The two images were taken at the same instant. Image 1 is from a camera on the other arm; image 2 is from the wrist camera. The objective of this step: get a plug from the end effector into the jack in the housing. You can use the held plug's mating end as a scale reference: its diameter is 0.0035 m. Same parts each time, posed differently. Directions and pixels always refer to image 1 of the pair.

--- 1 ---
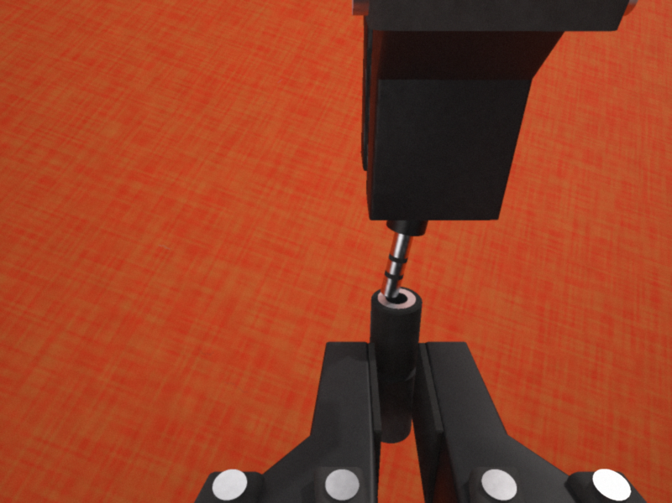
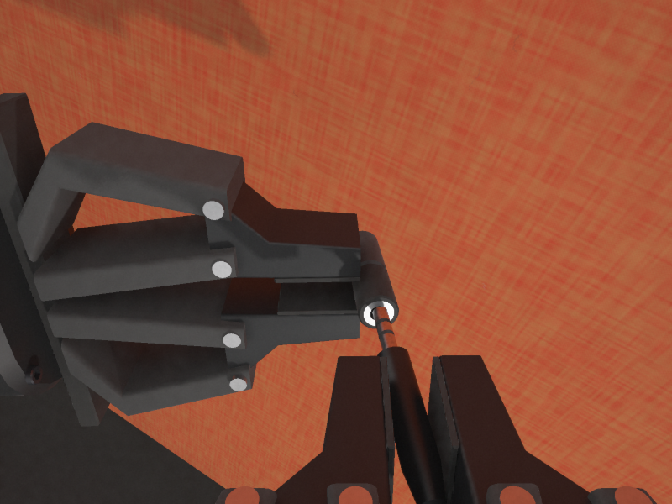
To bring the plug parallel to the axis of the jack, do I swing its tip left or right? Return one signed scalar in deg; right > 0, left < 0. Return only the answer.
10
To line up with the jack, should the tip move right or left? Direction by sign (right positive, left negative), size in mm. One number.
2
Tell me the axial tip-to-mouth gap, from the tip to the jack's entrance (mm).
1 mm

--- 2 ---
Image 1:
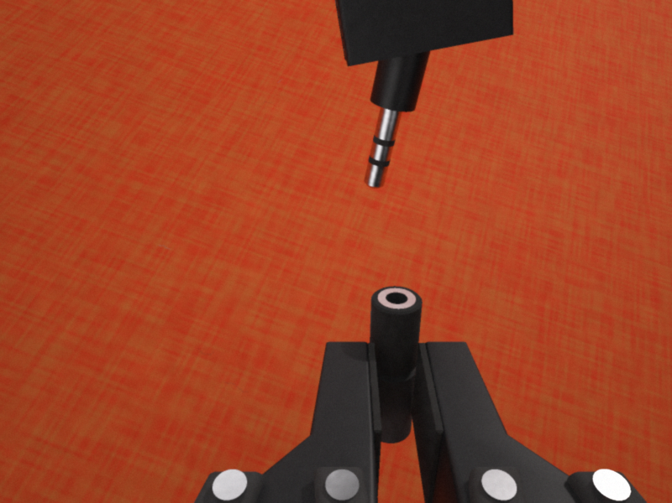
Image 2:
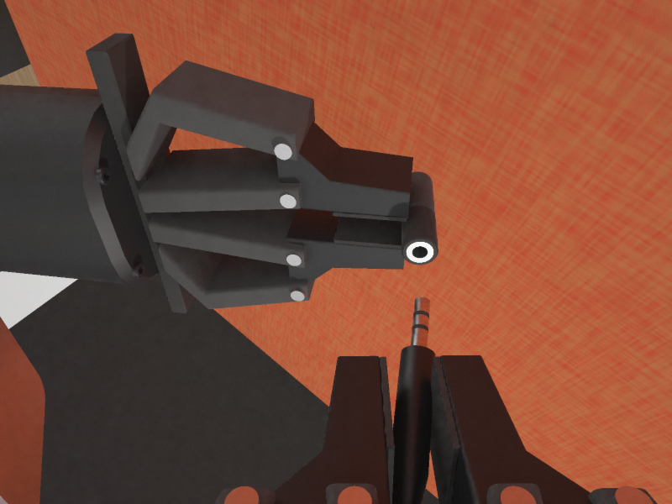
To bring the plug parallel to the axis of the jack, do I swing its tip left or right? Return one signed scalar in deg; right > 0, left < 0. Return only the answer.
11
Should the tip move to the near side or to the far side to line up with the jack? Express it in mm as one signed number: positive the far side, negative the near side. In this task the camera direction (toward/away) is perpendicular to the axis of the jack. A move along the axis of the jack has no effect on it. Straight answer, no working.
1
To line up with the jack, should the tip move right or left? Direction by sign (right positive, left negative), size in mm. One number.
5
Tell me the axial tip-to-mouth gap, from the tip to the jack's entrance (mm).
23 mm

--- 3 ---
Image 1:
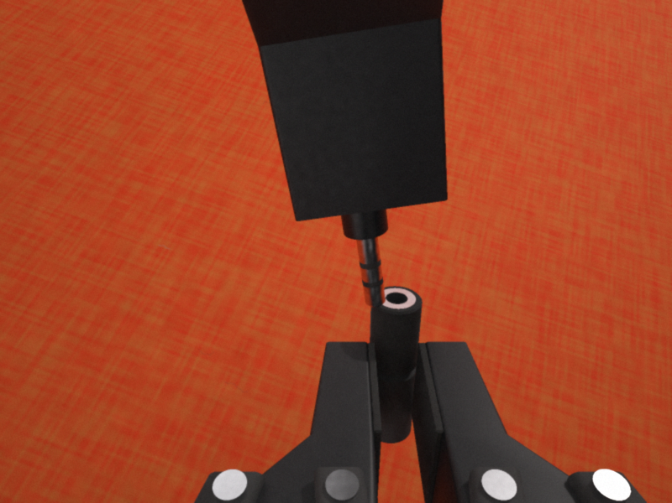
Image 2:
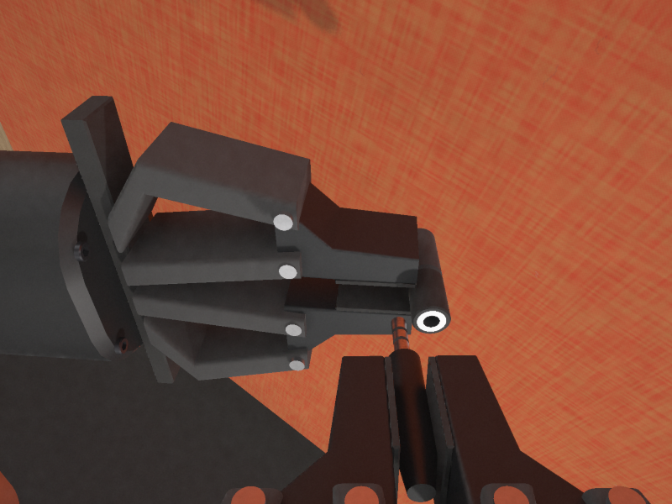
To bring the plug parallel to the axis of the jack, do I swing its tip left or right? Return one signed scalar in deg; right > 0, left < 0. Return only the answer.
-8
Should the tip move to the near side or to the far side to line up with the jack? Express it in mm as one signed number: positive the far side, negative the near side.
9
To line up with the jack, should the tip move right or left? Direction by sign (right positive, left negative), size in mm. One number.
4
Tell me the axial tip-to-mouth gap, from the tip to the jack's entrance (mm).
5 mm

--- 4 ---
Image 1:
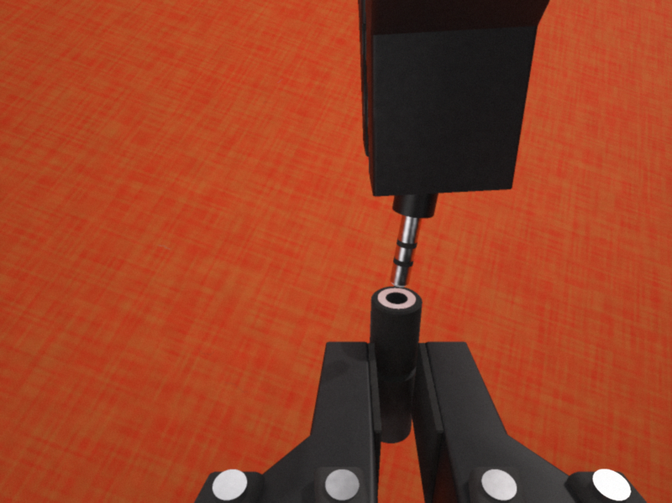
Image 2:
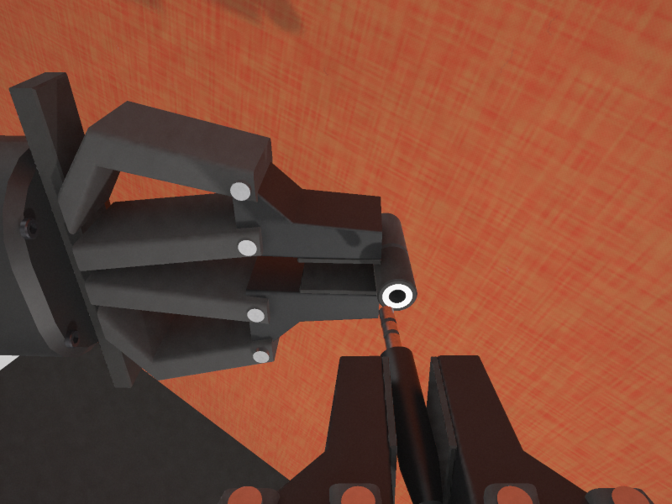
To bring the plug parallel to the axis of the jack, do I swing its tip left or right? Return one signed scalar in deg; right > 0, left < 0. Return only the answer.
7
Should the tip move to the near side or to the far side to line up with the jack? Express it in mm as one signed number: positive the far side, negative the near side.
3
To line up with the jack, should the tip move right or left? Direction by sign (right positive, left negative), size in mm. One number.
0
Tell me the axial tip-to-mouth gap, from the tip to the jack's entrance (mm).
5 mm

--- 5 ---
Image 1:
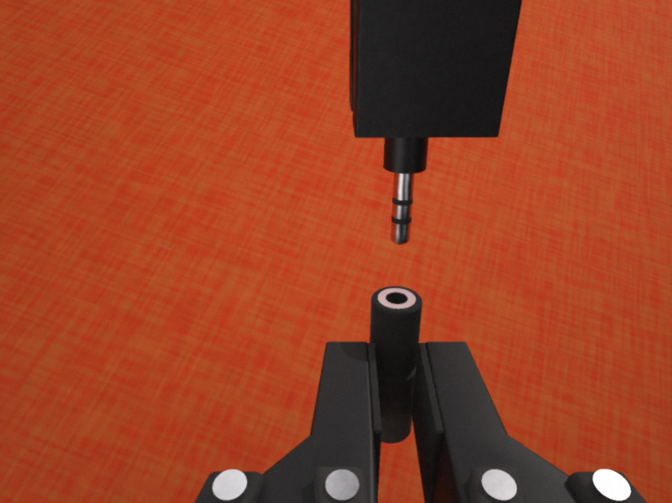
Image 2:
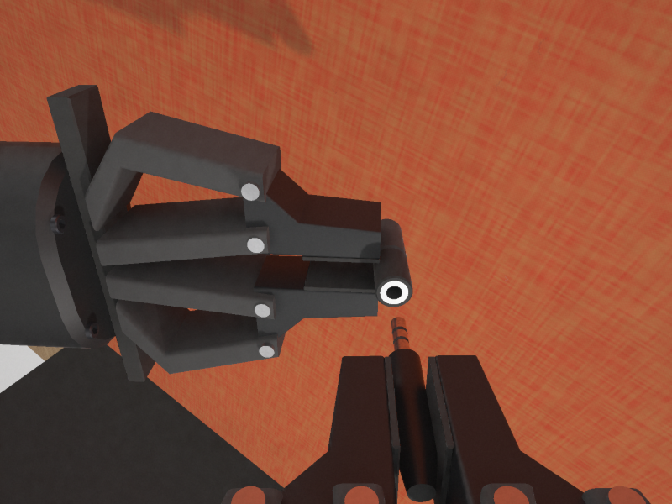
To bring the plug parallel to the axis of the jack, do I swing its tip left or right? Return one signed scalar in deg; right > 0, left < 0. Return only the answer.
0
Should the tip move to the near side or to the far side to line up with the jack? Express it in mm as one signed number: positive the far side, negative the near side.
0
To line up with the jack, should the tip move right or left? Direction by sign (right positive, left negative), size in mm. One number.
0
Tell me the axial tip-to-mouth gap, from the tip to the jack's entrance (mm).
12 mm
